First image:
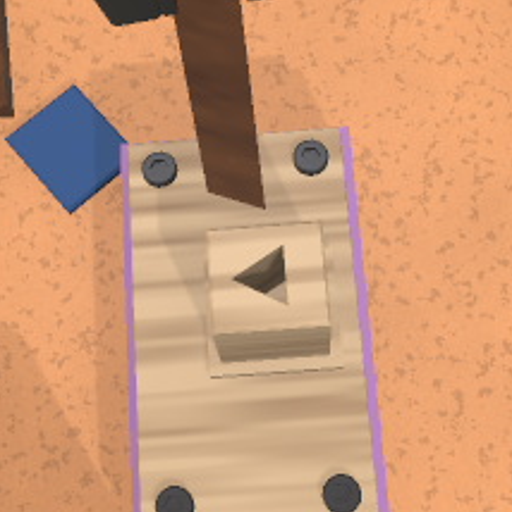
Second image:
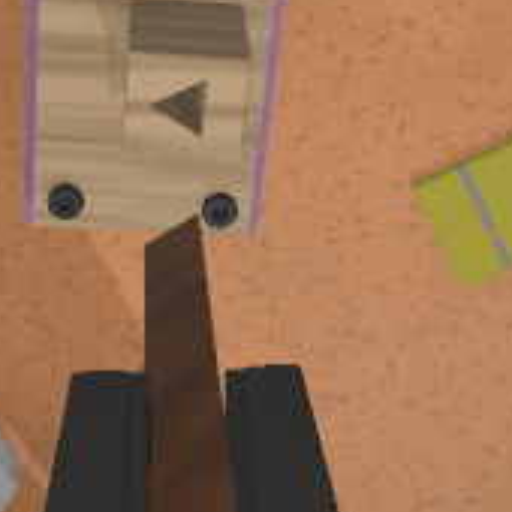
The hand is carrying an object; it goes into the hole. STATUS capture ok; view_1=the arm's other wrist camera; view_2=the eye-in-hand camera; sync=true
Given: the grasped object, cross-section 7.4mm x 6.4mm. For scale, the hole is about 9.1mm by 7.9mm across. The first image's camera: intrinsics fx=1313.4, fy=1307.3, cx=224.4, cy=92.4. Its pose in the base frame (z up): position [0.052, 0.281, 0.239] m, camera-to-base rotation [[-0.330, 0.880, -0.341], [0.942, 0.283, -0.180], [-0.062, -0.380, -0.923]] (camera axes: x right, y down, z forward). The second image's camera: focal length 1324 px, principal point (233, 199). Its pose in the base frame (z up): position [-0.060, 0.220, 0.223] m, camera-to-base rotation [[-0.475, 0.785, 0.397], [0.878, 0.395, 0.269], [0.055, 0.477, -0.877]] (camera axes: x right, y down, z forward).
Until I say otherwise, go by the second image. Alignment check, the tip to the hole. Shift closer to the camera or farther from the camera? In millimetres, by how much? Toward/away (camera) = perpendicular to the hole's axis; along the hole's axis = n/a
farther, 1.1 mm
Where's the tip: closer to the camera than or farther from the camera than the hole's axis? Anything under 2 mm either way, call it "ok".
ok
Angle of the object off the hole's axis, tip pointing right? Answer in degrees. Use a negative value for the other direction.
-0.8
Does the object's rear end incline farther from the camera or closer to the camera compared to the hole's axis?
closer
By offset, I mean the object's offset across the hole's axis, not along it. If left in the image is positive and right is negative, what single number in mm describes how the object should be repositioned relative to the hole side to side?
-1.5 mm
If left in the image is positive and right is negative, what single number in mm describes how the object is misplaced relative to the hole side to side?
+1.5 mm
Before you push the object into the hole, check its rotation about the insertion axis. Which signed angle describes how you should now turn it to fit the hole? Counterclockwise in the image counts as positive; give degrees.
-6.0°
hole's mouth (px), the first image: (267, 276)
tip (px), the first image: (242, 186)
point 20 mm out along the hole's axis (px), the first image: (262, 238)
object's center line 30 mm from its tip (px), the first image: (221, 38)
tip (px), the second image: (181, 243)
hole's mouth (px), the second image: (186, 107)
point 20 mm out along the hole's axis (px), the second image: (189, 172)
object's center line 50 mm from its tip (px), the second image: (196, 447)
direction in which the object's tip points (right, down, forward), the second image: [-0.06, -0.29, 0.95]
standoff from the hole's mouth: 40.0 mm
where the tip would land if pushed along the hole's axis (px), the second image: (175, 101)
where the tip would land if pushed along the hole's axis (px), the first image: (256, 271)
